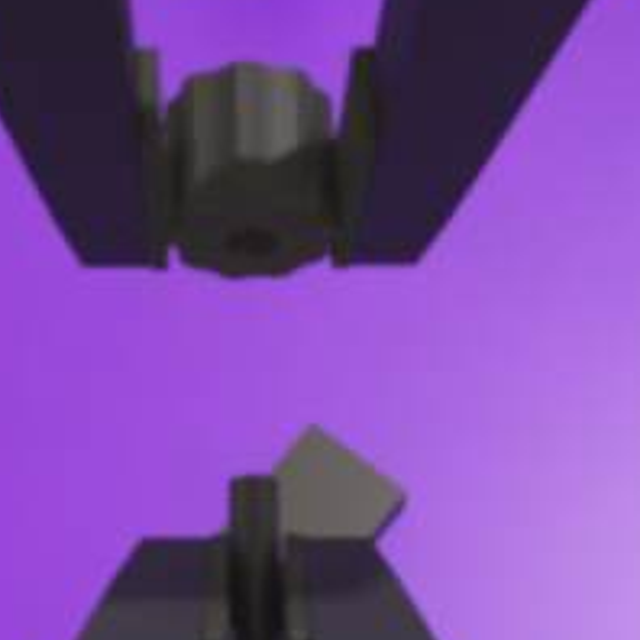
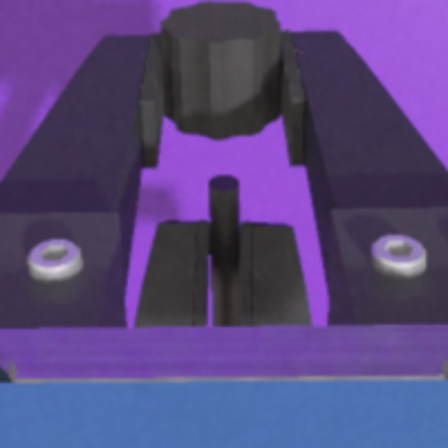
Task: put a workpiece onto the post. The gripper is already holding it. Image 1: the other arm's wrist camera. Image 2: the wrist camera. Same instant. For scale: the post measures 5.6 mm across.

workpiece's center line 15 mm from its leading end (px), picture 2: (220, 20)
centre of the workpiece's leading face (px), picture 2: (222, 113)
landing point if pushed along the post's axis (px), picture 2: (224, 230)
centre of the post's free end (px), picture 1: (253, 481)
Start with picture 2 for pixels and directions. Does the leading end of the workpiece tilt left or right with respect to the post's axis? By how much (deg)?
0°
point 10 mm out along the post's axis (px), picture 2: (222, 132)
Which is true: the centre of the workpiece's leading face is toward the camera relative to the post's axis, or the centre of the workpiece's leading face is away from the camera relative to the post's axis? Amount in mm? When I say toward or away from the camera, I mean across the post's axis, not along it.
toward, 14.4 mm
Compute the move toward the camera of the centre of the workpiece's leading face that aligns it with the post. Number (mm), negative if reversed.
-14.4
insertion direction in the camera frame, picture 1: [0.02, 0.98, -0.22]
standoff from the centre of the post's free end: 20.8 mm
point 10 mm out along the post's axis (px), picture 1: (250, 395)
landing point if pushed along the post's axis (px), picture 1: (257, 438)
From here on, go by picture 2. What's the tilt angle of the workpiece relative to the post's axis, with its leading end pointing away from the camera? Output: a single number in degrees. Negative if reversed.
0
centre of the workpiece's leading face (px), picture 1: (252, 243)
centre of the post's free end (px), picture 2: (223, 182)
